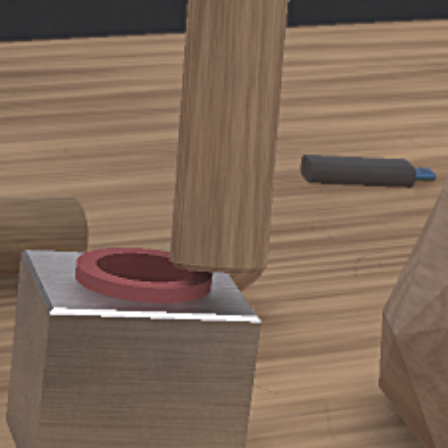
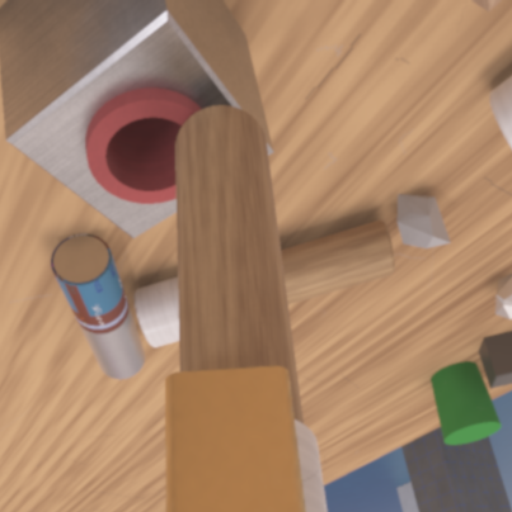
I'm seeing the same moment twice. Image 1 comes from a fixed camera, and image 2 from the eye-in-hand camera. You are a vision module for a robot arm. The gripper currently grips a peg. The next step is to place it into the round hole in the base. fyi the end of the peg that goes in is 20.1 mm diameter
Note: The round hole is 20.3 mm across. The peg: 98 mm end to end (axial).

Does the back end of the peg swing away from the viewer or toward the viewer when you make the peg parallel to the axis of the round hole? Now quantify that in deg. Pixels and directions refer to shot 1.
toward, 12.3°
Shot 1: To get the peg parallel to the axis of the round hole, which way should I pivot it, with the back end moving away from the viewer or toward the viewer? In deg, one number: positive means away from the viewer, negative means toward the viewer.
-12.3
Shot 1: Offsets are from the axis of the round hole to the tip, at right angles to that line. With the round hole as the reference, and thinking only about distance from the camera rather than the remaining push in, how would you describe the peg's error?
Closer to the camera than the target
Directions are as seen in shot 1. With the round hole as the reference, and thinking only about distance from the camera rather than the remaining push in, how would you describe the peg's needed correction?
Further from the camera
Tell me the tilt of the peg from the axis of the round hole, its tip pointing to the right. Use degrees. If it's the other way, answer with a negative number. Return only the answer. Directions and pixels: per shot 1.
+2.5
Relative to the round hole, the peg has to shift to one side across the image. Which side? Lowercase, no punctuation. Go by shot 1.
left
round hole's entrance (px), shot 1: [144, 267]
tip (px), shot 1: [217, 269]
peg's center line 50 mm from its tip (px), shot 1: [236, 22]
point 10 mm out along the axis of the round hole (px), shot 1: [149, 220]
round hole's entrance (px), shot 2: [151, 156]
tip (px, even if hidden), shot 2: [221, 148]
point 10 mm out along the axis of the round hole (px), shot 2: [157, 192]
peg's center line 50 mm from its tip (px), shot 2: [234, 319]
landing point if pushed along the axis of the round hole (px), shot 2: [219, 140]
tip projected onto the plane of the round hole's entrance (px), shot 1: [216, 279]
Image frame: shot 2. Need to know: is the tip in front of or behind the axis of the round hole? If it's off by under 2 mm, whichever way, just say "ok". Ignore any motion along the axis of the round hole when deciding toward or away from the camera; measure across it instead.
ok
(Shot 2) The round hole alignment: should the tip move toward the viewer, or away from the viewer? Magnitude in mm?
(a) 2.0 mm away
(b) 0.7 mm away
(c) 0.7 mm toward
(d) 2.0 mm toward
b
